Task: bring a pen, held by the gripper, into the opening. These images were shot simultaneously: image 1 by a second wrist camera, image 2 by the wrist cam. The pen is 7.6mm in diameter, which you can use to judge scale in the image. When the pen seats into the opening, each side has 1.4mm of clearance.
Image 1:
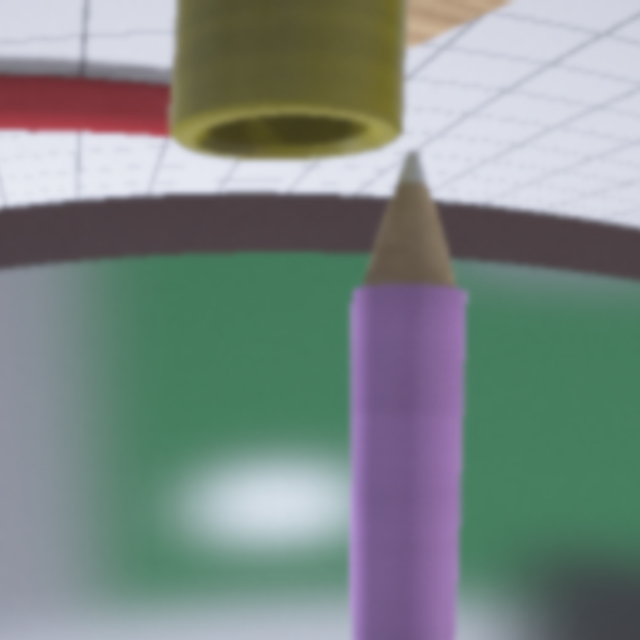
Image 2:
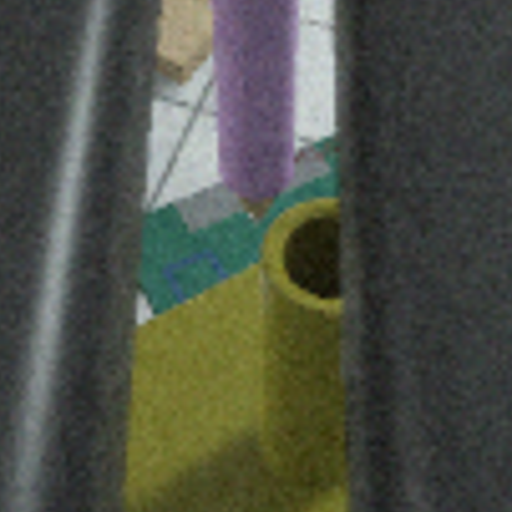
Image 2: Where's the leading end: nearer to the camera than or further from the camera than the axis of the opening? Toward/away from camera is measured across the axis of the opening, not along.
further
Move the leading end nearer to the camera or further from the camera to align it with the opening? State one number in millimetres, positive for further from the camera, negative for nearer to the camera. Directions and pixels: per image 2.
-4
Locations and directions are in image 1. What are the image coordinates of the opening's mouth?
(287, 137)
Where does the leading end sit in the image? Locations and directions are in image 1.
(413, 150)
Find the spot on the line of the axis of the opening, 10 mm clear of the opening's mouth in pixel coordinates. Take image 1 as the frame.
(285, 275)
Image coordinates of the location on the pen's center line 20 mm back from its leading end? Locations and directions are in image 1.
(406, 418)
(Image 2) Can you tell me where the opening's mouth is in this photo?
(331, 253)
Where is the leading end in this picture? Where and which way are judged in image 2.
(256, 221)
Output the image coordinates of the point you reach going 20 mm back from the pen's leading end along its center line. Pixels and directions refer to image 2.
(255, 116)
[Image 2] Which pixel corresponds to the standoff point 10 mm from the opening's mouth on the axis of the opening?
(335, 205)
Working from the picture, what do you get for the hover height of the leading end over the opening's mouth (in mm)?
0
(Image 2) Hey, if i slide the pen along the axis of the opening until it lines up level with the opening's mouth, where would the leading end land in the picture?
(256, 222)
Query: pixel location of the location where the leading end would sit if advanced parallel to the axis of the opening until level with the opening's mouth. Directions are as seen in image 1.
(413, 149)
